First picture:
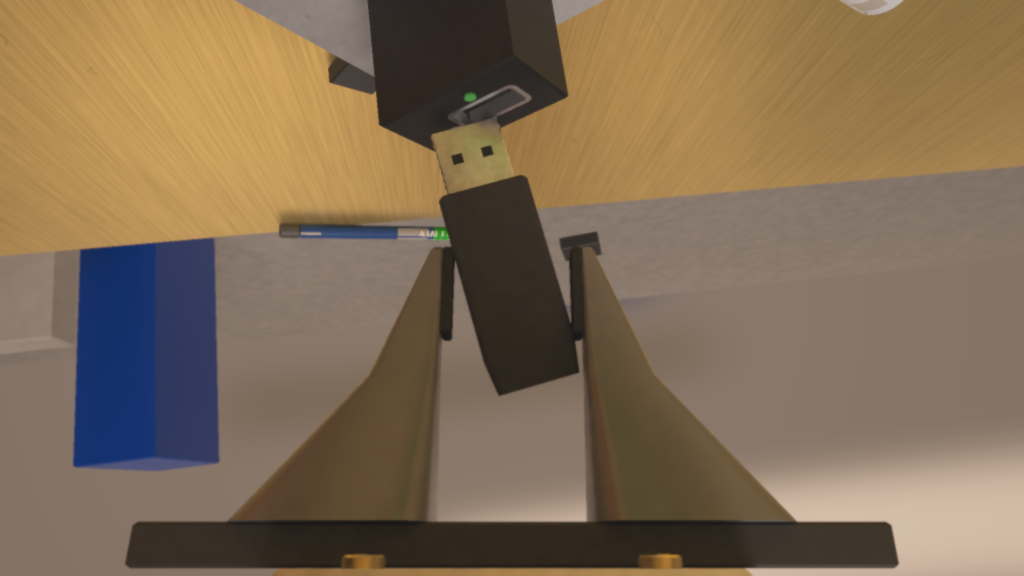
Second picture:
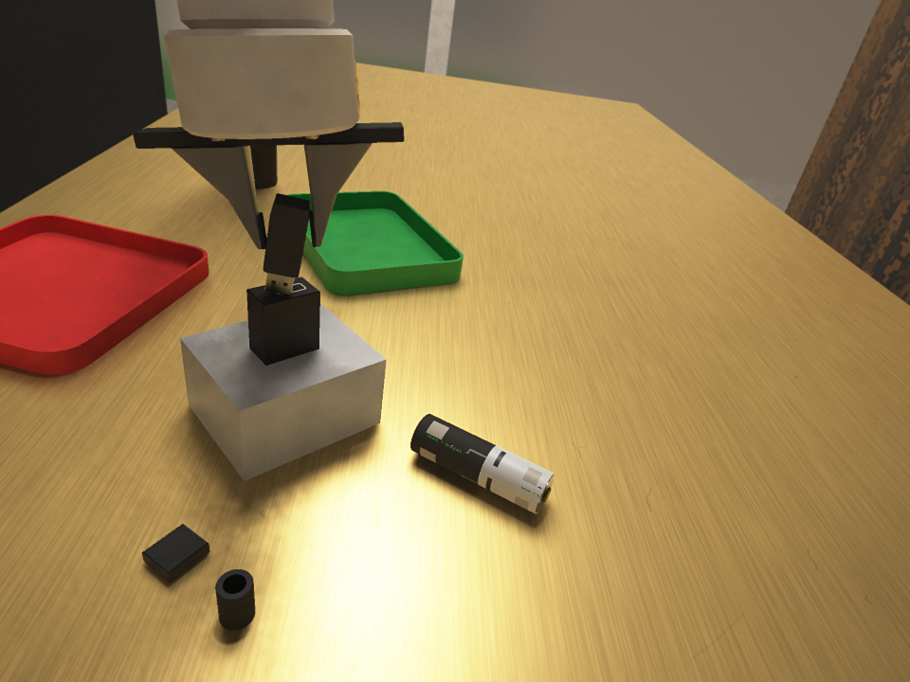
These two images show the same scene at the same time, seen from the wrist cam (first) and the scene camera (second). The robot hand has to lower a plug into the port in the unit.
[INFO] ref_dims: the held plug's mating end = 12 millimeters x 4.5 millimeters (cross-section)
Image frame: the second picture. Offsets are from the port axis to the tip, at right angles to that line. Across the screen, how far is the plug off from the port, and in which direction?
5.2 mm to the left

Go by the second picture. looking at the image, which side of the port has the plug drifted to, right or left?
left

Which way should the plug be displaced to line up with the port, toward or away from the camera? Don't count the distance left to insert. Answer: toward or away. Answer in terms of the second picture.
away

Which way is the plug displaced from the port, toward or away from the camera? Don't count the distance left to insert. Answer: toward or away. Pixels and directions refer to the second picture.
toward

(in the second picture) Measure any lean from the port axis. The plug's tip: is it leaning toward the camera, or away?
away

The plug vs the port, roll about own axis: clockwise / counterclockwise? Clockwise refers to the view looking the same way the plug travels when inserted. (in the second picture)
Clockwise

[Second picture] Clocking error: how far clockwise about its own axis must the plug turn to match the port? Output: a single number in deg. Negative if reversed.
-35

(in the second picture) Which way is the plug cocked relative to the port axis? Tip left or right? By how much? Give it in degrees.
Left, 8°

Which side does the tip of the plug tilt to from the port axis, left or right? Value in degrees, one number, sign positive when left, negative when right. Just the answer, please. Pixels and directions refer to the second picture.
+8

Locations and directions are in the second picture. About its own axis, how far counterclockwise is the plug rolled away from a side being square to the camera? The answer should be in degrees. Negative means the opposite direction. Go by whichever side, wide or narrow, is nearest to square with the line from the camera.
-3

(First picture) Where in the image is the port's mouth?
[489, 107]

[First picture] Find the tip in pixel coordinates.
[464, 129]

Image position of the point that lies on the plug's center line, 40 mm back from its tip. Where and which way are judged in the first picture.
[527, 346]

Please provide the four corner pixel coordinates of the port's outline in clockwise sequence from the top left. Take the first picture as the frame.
[451, 116], [510, 87], [527, 98], [469, 126]

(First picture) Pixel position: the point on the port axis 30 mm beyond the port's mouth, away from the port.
[512, 273]

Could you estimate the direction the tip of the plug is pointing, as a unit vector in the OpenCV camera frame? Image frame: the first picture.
[-0.28, -0.95, 0.12]

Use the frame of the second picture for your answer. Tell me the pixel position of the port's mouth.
[290, 289]

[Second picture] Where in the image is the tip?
[278, 290]

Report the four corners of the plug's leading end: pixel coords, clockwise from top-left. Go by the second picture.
[266, 284], [292, 289], [291, 295], [264, 290]

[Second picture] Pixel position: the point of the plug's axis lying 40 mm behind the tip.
[290, 215]

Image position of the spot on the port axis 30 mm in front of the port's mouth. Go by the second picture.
[289, 229]

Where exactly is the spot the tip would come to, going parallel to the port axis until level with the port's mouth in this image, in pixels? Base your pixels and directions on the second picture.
[278, 292]

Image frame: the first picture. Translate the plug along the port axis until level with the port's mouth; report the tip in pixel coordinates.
[463, 122]
